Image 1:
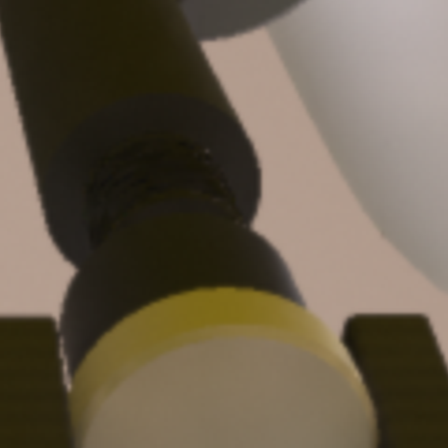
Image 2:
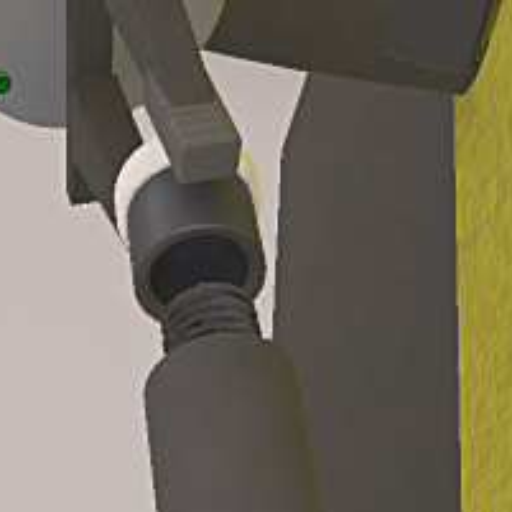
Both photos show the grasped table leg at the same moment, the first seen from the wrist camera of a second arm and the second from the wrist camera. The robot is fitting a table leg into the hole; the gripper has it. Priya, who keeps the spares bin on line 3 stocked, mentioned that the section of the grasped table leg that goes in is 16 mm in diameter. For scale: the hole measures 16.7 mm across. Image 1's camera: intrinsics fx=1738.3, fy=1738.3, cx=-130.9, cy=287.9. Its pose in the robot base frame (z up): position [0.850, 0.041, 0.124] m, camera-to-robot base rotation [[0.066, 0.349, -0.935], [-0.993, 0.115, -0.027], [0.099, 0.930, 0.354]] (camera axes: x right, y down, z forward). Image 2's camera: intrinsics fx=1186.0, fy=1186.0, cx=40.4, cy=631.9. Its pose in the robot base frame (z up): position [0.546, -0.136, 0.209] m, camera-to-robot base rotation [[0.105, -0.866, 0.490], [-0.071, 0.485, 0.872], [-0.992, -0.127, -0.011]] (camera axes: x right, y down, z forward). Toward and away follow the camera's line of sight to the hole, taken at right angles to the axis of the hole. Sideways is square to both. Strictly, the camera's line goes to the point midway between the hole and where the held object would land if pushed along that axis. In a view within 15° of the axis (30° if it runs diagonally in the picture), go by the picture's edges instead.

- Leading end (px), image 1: x=177, y=263
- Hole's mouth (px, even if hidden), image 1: x=177, y=316
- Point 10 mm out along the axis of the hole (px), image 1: x=161, y=267
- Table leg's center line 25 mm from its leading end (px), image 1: x=138, y=160
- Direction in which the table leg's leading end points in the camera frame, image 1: [0.02, 0.48, -0.88]
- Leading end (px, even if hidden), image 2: x=208, y=317
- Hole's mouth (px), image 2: x=200, y=280
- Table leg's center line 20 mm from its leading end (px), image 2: x=222, y=408
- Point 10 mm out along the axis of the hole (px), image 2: x=206, y=321
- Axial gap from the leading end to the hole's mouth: 11.0 mm
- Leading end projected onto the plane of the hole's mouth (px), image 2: x=200, y=272
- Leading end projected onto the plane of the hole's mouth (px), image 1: x=196, y=317

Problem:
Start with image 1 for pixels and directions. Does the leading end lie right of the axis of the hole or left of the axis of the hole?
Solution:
Right
